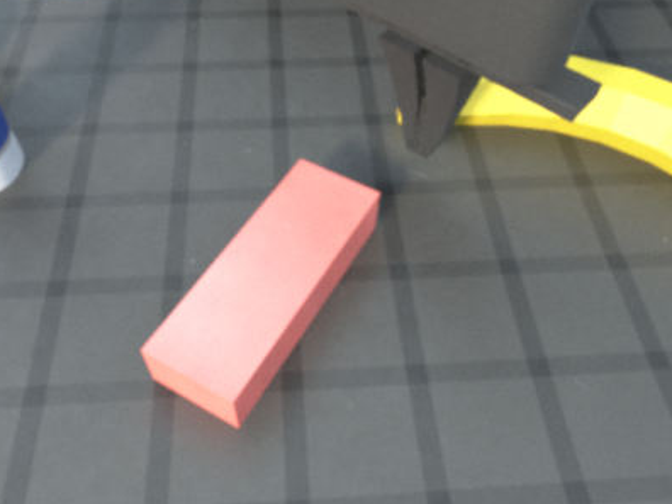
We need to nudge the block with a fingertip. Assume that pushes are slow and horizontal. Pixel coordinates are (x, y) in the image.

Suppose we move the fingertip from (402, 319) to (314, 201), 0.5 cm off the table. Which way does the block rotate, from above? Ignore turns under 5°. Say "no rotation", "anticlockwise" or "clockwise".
anticlockwise
